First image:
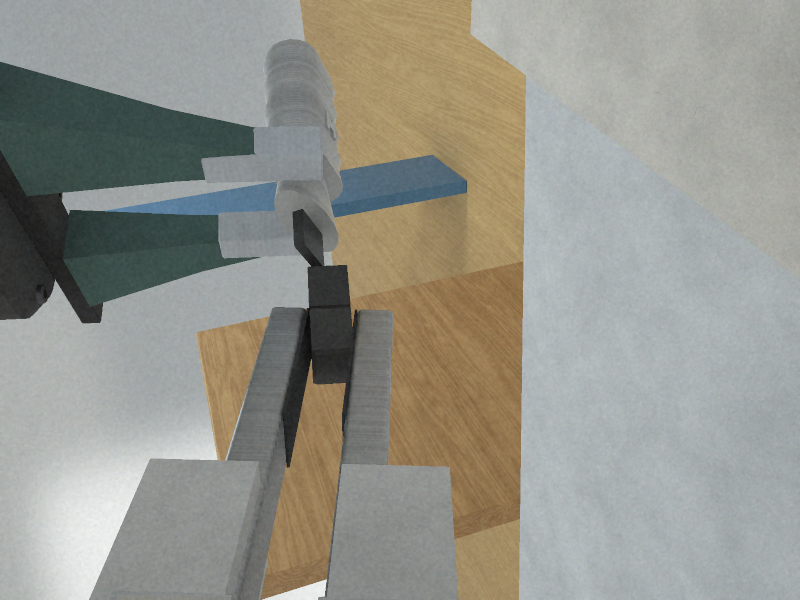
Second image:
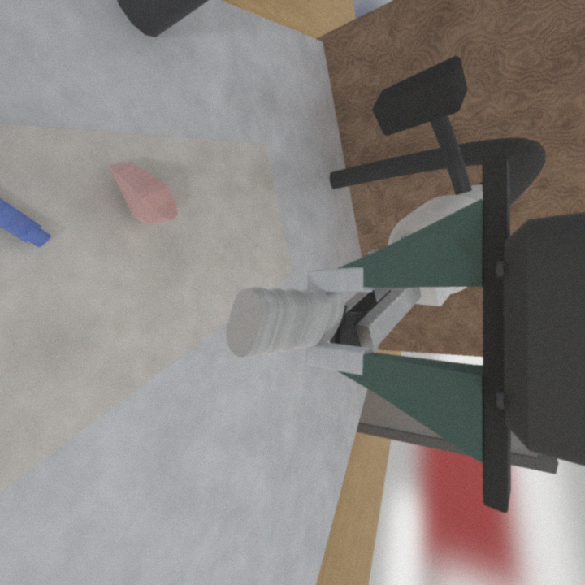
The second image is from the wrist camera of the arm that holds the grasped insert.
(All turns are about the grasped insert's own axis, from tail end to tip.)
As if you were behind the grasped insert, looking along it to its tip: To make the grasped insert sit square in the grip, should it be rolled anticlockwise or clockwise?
Anticlockwise
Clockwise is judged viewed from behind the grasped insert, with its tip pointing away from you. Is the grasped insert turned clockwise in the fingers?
Yes
